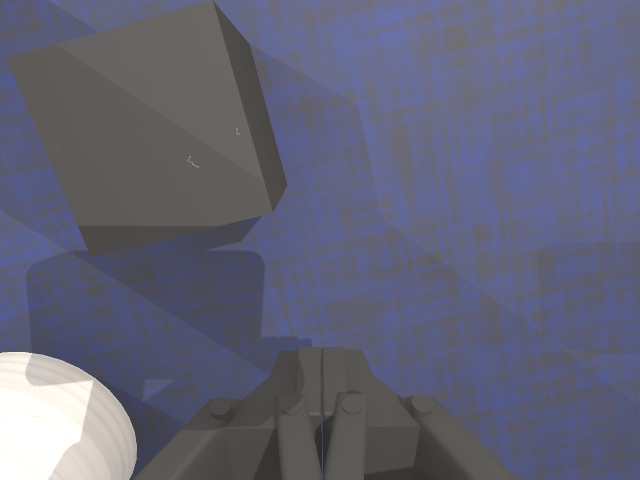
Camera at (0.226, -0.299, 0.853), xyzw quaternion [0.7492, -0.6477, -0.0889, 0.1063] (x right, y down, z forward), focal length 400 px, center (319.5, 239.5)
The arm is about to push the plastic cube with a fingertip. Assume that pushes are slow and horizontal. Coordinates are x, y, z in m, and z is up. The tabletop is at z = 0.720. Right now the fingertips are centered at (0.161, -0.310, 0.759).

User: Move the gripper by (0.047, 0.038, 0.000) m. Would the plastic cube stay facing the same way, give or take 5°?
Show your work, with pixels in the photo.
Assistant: The push goes from (321, 378) to (191, 189).
In the photo, it goes mostly up.
The center of mass is at (180, 136). Projected to the push's height, it's at (156, 138).
The push's line passes through the center of mass.
Pushing up, through the center of mass, slides it with almost no turn.
Answer: Yes.
